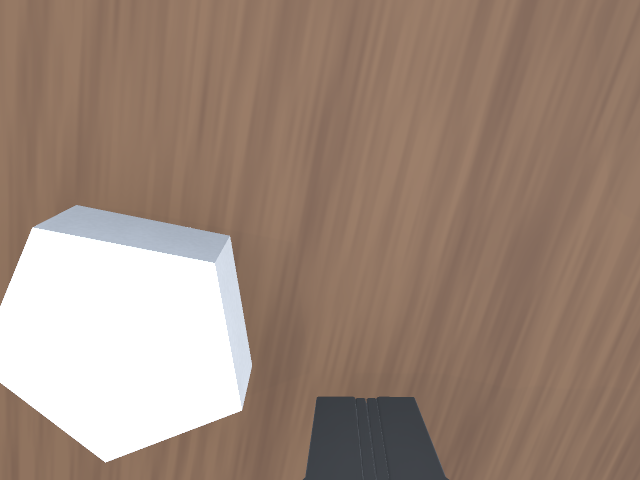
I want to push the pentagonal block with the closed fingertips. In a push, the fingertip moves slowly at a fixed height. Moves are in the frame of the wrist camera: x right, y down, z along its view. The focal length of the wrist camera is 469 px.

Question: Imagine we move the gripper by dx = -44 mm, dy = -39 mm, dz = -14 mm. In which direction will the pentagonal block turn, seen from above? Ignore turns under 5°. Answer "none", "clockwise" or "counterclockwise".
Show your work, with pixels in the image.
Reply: The push goes from [364, 417] to [139, 237].
In the image, it goes mostly left.
The center of mass is at [130, 330]. Projected to the push's height, it's at [127, 335].
The push's line passes above the center of mass.
Pushing left, above the center of mass, turns it counterclockwise.
Answer: counterclockwise

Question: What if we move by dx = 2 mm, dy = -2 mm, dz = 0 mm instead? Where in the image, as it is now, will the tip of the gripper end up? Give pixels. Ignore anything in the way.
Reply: [372, 409]
